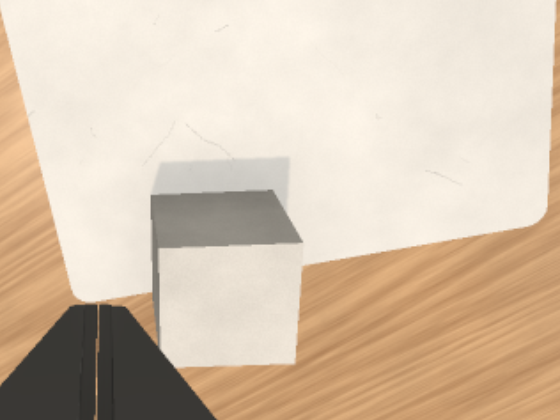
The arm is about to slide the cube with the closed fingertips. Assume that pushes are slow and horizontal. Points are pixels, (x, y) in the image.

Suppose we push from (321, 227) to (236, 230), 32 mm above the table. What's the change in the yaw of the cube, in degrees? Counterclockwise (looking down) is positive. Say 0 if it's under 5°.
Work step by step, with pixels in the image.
In the image, it goes mostly left.
The center of mass is at (219, 275).
The push's line passes above the center of mass.
Pushing left, above the center of mass, turns it counterclockwise.
Answer: 33
